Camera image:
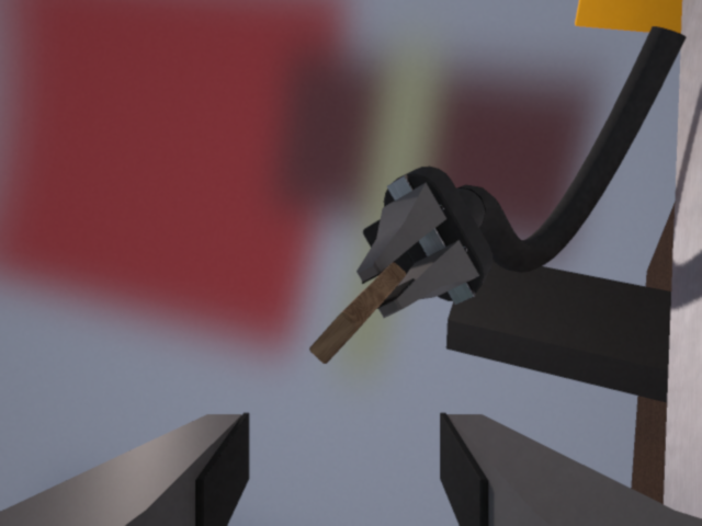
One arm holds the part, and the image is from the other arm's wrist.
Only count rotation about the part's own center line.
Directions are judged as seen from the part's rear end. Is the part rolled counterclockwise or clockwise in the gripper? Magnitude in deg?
Clockwise, 18°

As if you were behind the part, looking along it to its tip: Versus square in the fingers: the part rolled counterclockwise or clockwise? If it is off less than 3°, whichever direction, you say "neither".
Clockwise
